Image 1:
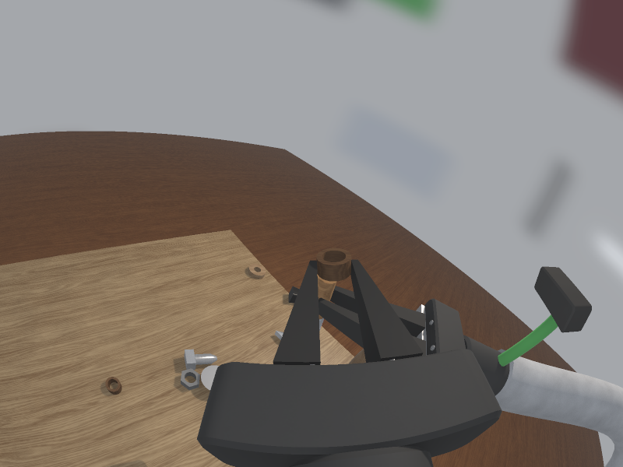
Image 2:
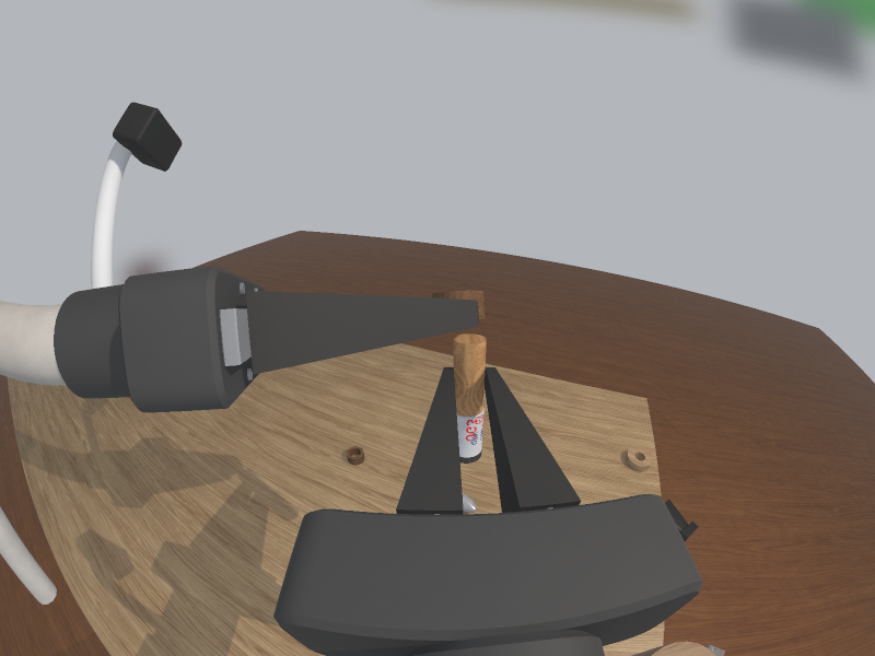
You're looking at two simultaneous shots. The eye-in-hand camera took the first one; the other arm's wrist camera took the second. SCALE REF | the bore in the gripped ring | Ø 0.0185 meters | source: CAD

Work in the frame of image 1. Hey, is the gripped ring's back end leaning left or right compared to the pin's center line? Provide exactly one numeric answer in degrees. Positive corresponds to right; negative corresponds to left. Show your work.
Leading end at [334, 272]
10 mm back along its center line: [334, 261]
If it were straight, that would be at [337, 261]
The difference has a component of 3.5 px left
At about 1.29 px/mm, that's 3.5 / 1.29 = 2.7 mm
Its back end leans asin(2.7 / 10) = 16° that way, so its leading end points right
Answer: -16
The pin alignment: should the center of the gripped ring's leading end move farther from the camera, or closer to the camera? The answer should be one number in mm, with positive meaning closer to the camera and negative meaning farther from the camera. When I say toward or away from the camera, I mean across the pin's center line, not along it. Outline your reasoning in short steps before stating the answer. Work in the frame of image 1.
Image 1: leading end at [334, 272], pin at [327, 277]
Image 2: leading end at [459, 320], pin at [470, 338]
Let g be the gap along the axis, d the offset away from image 1's camera, and s the offset to the right in image 1
s ≈ 4.2 mm
In image 1 it looks 5.5 mm out along the axis: 0.82 g + 0.57 d - 0.01 s = 5.5
In image 2 it looks -5.9 mm across the axis (right is positive): 0.98 d + 0.2 s = -5.9
Solving: g = 11.5 mm, d = -6.9 mm
Answer: -6.9
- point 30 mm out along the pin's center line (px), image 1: [336, 247]
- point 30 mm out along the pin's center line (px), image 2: [471, 284]
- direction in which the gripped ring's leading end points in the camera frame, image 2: [0.05, 1.00, 0.01]
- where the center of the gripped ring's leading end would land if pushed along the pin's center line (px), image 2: [458, 341]
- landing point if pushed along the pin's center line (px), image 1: [330, 283]
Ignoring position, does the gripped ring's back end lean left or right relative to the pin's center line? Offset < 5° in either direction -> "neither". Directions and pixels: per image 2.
neither
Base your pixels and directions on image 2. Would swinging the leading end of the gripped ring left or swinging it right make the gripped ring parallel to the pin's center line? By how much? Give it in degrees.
4° left
